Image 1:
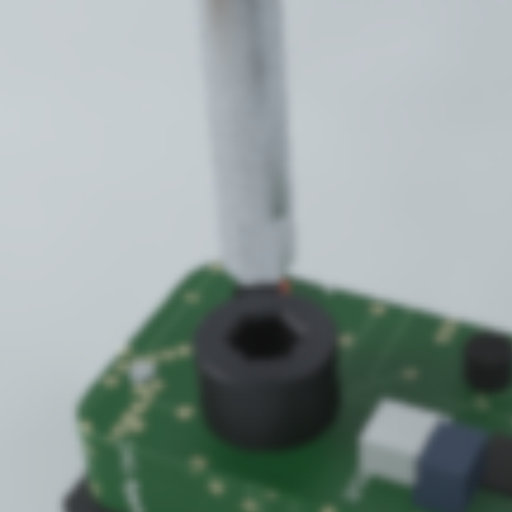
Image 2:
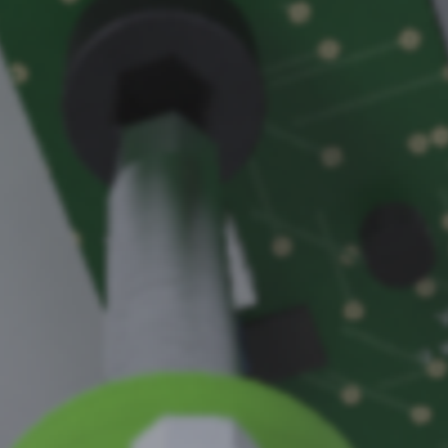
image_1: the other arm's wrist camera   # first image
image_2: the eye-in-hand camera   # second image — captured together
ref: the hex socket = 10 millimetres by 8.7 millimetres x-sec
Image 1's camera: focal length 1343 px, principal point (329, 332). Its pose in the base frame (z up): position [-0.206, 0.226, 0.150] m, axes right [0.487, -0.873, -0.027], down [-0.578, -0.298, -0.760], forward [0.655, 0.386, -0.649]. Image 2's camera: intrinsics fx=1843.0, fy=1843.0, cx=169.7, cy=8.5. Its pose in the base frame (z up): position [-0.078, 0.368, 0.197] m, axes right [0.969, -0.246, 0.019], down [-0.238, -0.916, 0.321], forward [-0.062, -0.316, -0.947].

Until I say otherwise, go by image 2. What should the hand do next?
It's lined up and straight, so guide it straight in.
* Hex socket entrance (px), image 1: (265, 335)
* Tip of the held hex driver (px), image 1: (259, 266)
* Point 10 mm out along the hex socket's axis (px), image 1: (261, 276)
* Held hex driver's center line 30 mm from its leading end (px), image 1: (243, 58)
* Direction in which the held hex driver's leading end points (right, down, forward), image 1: [0.03, 0.76, 0.65]
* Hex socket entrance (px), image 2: (163, 109)
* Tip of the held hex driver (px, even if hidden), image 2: (165, 158)
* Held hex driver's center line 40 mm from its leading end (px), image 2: (173, 388)
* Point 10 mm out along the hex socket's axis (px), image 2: (165, 150)
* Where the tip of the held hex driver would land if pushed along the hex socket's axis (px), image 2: (163, 109)
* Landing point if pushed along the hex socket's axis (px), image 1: (265, 335)
